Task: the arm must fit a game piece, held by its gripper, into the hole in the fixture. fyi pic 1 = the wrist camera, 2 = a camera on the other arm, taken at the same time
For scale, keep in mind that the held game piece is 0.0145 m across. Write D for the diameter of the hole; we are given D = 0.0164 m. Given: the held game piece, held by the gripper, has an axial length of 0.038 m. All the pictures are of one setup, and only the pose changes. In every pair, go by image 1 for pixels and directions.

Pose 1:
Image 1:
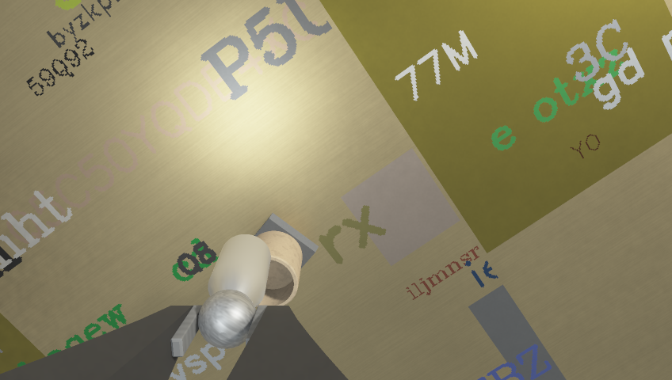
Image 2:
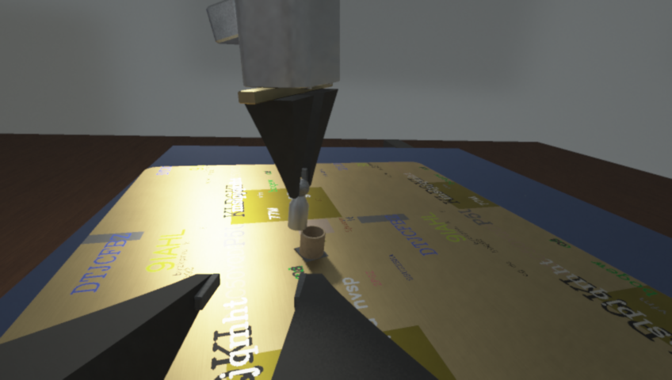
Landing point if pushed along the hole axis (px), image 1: (248,250)
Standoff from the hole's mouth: 0.4 cm

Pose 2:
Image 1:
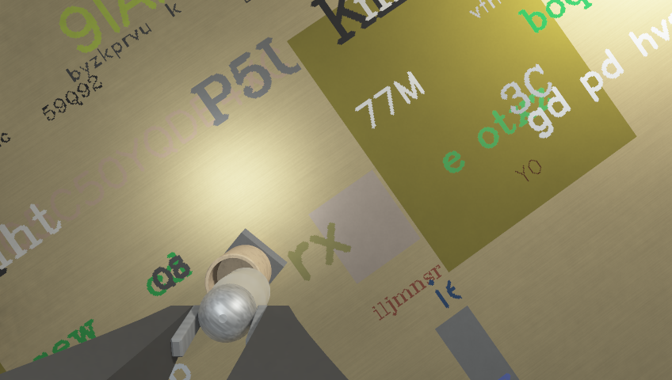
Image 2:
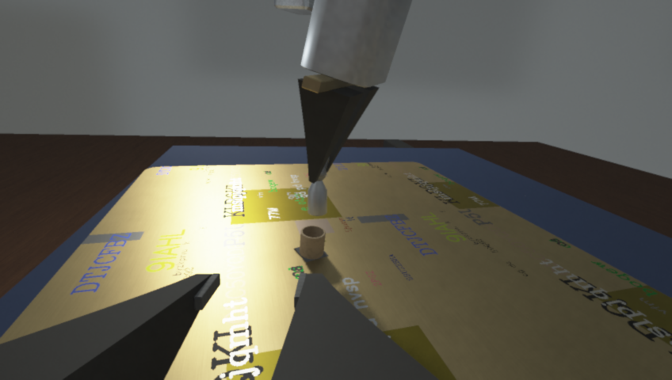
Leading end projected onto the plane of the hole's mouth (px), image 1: (254,281)
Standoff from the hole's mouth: 1.3 cm
